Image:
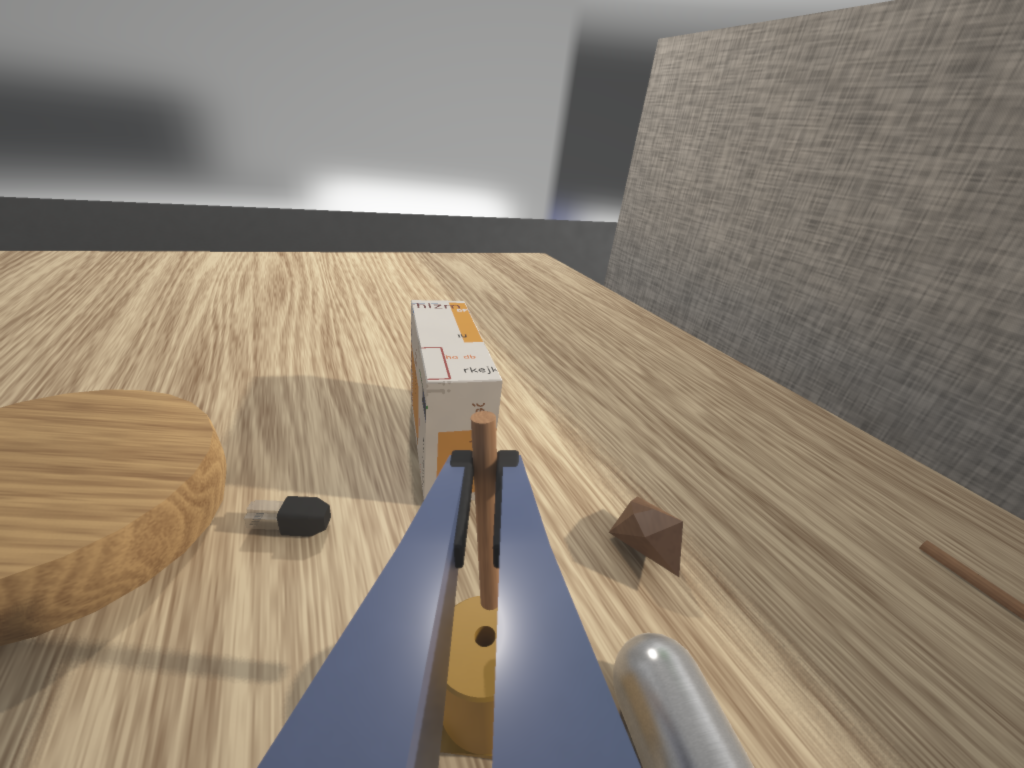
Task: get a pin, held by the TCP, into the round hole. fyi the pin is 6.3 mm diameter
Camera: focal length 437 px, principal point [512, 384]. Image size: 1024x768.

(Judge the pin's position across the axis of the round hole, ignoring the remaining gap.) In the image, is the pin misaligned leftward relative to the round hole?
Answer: No

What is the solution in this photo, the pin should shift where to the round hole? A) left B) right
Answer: A

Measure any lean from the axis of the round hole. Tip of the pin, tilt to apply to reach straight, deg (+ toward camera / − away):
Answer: -4.4°

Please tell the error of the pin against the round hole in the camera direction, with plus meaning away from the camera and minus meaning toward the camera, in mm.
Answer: +2.8 mm

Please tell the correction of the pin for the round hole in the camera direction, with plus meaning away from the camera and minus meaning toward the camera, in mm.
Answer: -2.8 mm
